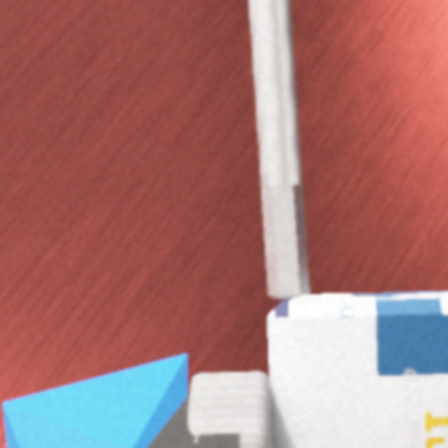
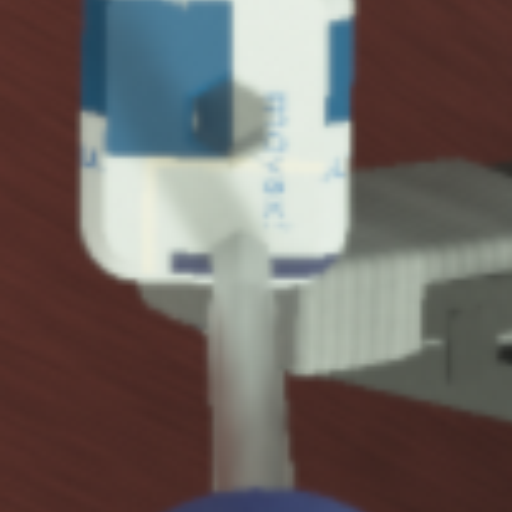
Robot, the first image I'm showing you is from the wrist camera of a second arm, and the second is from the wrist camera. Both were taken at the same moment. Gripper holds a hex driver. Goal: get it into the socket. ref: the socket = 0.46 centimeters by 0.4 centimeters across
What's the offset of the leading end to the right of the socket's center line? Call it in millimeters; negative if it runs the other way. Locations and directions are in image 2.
0.5

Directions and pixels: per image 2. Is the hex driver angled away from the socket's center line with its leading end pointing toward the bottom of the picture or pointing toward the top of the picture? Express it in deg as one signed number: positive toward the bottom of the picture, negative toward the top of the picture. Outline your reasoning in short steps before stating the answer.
Leading end at x=240, y=260
30 mm back along its center line: x=250, y=438
If it were straight, that would be at x=224, y=421
The difference has a component of 18.0 px toward the bottom of the picture
At about 19.65 px/mm, that's 18.0 / 19.65 = 0.9 mm
Its tail end leans asin(0.9 / 30) = 2° that way, so its leading end points toward the top of the picture
Answer: -2

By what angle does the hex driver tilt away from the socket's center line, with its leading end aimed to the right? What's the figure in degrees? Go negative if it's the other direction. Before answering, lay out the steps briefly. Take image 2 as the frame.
Leading end at x=240, y=260
30 mm back along its center line: x=250, y=438
If it were straight, that would be at x=224, y=421
The difference has a component of 25.2 px to the right
At about 20.5 px/mm, that's 25.2 / 20.5 = 1.2 mm
Its tail end leans asin(1.2 / 30) = 2° that way, so its leading end points to the left
Answer: -2

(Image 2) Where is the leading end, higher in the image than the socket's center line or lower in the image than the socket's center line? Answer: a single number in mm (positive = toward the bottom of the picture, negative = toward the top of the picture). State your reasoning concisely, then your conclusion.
Leading end at x=240, y=260, socket at x=229, y=120
Gap along the axis ≈ 0.2 mm
Pushed straight in, it lands at x=240, y=259
Its miss has a component of 138.8 px toward the bottom of the picture
Scale that way ≈ 17.78 px/mm
Offset = 138.8 / 17.78 = 7.8 mm
Answer: 7.8

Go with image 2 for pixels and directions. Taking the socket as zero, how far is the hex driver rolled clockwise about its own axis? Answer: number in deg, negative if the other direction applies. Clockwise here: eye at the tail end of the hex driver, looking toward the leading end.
-4
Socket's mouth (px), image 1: x=375, y=296
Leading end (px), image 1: x=289, y=296
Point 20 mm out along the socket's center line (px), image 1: x=369, y=72
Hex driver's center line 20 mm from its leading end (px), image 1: x=274, y=71
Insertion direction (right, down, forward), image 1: [0.03, 1.00, 0.08]
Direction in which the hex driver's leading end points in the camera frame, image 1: [0.06, 0.99, 0.12]
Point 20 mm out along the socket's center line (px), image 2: x=217, y=211
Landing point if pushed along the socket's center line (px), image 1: x=289, y=299
